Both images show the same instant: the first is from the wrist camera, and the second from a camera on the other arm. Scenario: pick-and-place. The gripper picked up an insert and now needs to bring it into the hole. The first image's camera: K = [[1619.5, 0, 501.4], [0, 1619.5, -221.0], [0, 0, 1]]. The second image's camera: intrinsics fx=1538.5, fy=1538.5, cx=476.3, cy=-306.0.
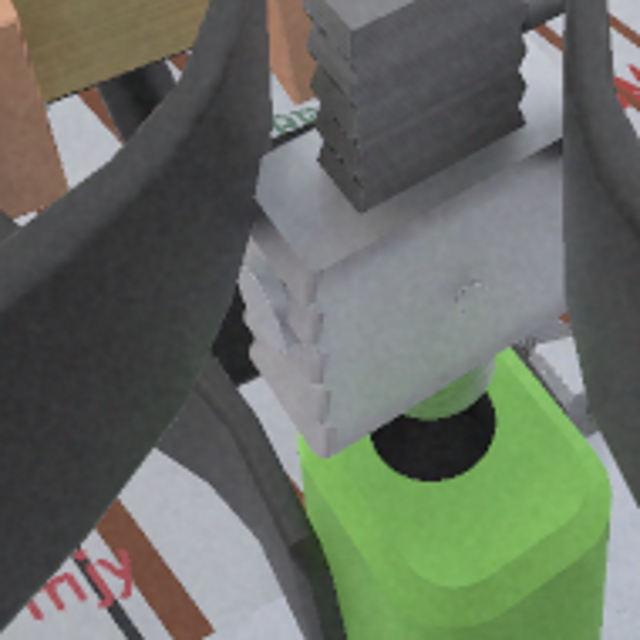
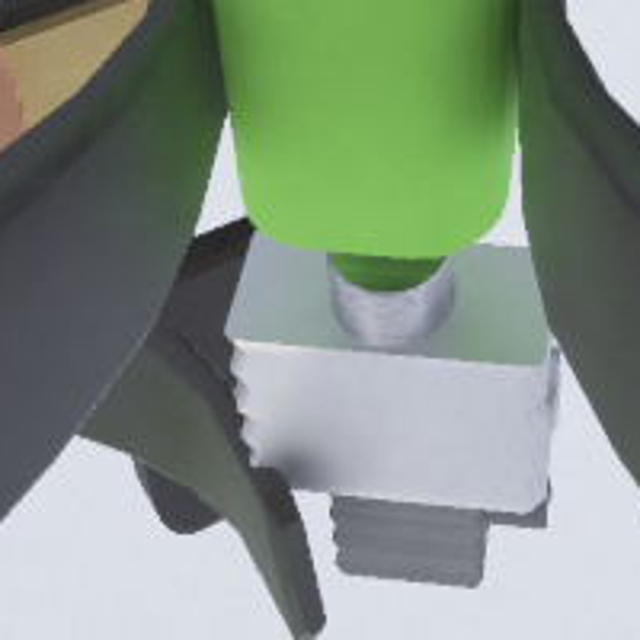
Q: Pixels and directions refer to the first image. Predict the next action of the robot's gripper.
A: It's lined up and straight, so guide it straight in.
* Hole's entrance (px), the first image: (432, 421)
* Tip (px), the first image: (430, 363)
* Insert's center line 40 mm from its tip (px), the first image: (418, 29)
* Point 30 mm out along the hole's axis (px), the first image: (423, 202)
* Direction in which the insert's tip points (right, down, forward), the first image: [0.00, 0.81, 0.59]
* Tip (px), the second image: (389, 242)
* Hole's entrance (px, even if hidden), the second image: (383, 170)
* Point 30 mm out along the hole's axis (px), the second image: (400, 397)
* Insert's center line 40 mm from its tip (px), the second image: (411, 516)
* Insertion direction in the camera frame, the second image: [-0.02, -0.86, -0.50]
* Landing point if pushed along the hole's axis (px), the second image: (384, 170)
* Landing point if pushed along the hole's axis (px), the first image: (433, 421)
